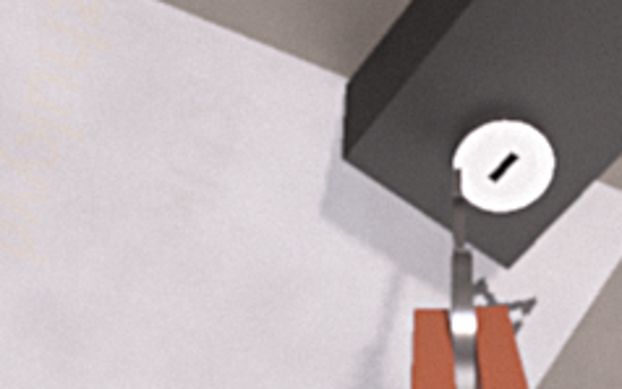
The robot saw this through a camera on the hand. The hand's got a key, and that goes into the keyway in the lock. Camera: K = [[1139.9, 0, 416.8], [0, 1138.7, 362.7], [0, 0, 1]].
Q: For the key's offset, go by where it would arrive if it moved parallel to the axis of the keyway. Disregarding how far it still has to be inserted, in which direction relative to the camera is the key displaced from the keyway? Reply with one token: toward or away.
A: toward
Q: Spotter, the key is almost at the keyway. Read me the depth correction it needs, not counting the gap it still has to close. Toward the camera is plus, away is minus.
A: -3.4 mm
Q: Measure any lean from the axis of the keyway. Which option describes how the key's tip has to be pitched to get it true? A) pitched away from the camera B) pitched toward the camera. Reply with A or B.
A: A
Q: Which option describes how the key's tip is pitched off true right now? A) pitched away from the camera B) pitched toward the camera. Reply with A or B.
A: B
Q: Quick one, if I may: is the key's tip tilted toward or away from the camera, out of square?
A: Toward
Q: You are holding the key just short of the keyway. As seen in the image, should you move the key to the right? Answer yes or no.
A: Yes
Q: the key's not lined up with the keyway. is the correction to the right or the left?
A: to the right
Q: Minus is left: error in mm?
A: -8.1 mm
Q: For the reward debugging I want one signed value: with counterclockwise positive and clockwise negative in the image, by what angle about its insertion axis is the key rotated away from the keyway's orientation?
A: 38.8°
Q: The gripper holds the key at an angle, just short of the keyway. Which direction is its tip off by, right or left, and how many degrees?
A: Right, 3.0 degrees
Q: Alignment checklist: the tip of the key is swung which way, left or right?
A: right
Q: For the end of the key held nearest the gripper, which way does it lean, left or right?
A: left
